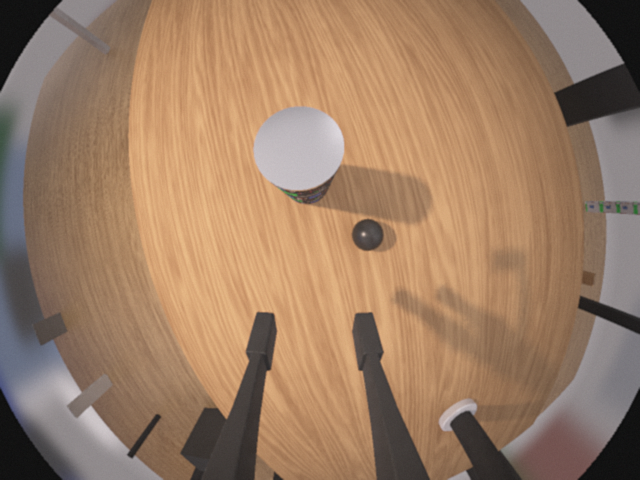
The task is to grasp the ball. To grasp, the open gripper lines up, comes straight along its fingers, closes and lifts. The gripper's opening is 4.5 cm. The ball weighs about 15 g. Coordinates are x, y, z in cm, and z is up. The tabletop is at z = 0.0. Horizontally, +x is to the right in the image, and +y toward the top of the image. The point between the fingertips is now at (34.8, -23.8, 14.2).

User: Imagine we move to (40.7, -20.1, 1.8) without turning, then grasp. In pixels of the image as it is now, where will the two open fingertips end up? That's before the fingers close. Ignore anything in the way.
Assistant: (348, 238) and (386, 239)

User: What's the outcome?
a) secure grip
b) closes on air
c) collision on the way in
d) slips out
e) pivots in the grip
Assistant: a

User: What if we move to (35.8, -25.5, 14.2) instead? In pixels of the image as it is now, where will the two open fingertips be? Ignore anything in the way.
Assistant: (294, 347) and (367, 346)

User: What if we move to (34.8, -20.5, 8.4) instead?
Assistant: (286, 251) and (342, 251)
